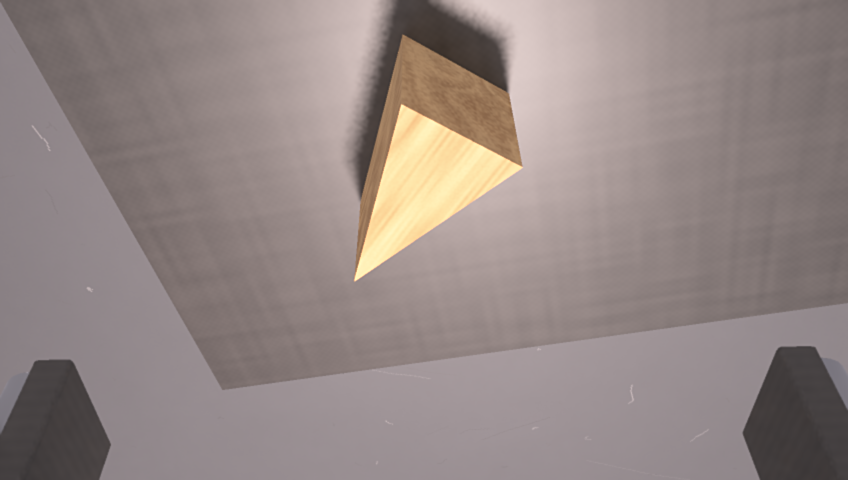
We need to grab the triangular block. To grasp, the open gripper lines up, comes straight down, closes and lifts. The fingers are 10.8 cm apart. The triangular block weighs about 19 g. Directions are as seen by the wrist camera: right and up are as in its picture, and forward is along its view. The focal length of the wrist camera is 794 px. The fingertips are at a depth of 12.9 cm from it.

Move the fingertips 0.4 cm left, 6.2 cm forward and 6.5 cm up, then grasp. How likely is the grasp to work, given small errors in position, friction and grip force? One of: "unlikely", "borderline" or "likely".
borderline

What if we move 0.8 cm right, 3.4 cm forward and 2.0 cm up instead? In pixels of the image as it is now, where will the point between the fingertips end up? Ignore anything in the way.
[463, 268]

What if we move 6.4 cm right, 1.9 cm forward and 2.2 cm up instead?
[765, 258]

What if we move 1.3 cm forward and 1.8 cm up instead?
[425, 284]

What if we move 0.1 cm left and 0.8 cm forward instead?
[421, 388]

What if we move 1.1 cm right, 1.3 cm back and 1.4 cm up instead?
[498, 318]

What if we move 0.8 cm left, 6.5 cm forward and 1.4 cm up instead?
[393, 288]

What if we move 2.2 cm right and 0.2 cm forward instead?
[557, 394]
